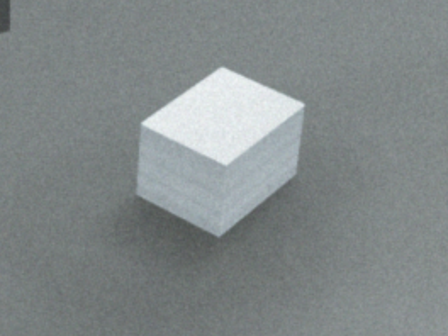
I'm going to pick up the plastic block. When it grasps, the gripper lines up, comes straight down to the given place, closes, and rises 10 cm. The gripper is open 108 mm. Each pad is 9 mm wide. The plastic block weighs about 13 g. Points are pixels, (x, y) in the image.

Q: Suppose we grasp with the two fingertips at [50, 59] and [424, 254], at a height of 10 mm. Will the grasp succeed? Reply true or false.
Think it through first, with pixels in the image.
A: Way in: clear.
The fingers overlap it by 10 mm from their tips.
Width at the pads: 23 mm
Once gripped, the pads press on it head-on.
Weight: about 13 g
Center of mass: [220, 149], 0 mm horizontally from the middle of where it's gripped
The pads can hold that.
Answer: true
